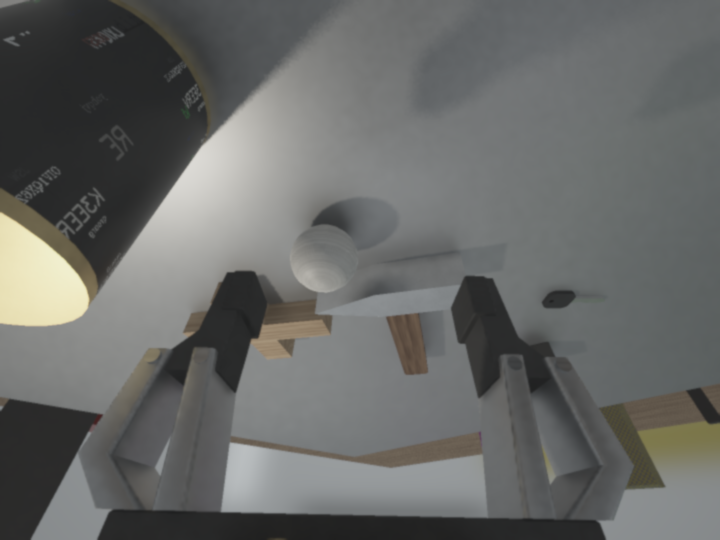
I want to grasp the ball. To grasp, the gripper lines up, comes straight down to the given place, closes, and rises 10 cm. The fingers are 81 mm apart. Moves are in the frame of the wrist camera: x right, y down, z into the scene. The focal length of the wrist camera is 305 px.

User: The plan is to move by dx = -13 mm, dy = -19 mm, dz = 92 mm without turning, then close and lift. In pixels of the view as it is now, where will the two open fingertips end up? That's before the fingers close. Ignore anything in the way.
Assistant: (285, 254) and (398, 257)

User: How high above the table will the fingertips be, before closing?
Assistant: 13 mm

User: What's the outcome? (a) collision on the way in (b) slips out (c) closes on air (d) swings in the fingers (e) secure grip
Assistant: e
